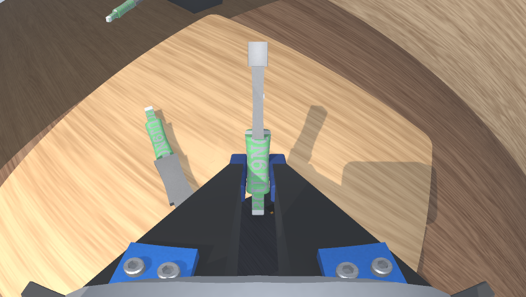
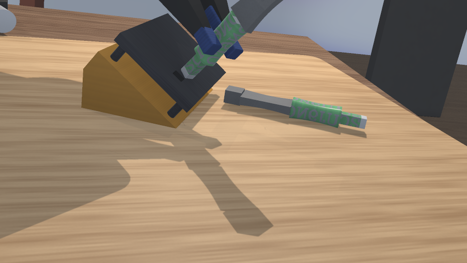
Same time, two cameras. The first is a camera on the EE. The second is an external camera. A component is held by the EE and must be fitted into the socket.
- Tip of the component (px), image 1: [257, 211]
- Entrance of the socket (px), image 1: [273, 208]
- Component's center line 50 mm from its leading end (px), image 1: [257, 125]
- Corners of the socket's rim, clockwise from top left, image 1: [264, 207], [274, 202], [281, 208], [271, 213]
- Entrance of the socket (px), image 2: [178, 76]
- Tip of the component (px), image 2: [186, 74]
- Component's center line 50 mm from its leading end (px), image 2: [245, 15]
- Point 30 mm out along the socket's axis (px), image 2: [214, 38]
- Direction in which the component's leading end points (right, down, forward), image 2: [-0.66, 0.56, 0.49]
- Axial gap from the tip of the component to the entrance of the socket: 0.6 mm
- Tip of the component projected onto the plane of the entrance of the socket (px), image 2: [185, 75]
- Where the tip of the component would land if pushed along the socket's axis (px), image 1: [258, 212]
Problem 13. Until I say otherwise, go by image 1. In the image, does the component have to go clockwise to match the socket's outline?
No.
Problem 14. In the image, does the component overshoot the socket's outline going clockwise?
Yes.
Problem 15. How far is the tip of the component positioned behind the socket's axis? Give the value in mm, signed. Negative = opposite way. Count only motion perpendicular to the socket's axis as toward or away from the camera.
-2.2
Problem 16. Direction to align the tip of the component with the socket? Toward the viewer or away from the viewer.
Away
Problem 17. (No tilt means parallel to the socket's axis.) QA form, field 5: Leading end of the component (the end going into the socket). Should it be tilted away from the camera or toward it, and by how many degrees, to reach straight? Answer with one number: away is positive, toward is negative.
5°
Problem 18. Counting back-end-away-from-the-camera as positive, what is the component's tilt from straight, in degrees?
5 degrees
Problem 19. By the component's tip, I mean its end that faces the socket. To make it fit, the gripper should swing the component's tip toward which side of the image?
Right
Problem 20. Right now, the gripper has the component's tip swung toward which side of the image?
Left
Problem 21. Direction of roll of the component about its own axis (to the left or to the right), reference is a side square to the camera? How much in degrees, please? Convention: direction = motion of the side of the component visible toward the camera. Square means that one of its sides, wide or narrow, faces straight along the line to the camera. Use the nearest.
Can't tell exactly from this view: probably between 17 degrees left and 15 degrees right. A closer look or another angle would help.
